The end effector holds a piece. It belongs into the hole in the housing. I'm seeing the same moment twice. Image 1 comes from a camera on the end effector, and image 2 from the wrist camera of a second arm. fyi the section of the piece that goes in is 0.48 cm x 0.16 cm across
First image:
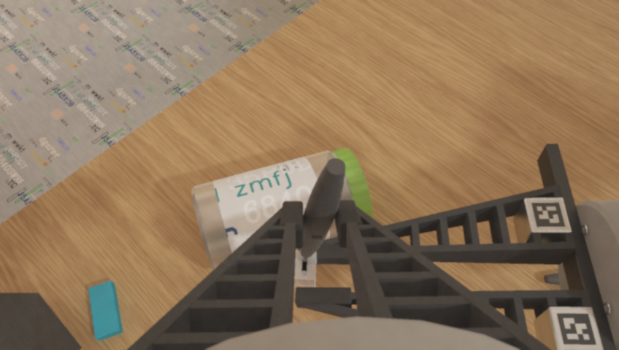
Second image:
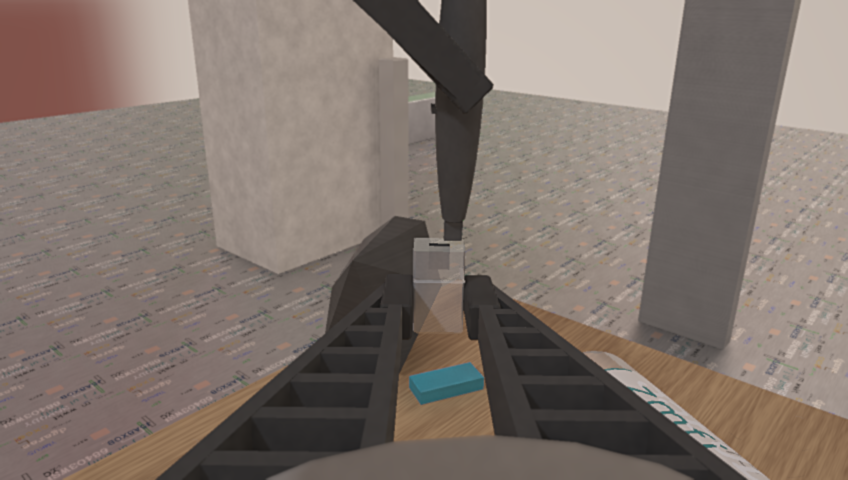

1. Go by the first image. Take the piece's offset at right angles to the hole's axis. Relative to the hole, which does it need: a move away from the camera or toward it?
toward
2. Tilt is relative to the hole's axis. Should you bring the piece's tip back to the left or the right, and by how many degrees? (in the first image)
The right, 8°
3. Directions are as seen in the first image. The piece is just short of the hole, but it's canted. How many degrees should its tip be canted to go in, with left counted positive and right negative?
-8°
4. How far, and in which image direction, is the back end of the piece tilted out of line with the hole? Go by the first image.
8° to the right
